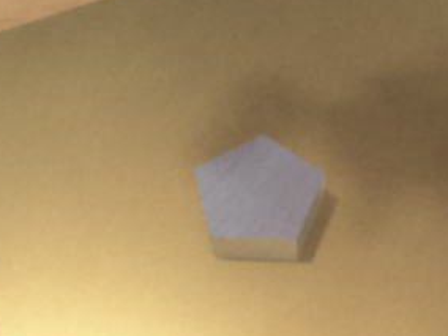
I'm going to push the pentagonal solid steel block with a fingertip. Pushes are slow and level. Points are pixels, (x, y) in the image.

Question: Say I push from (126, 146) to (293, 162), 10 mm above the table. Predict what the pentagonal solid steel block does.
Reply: It slides, and turns clockwise by about 30° (seen from above).
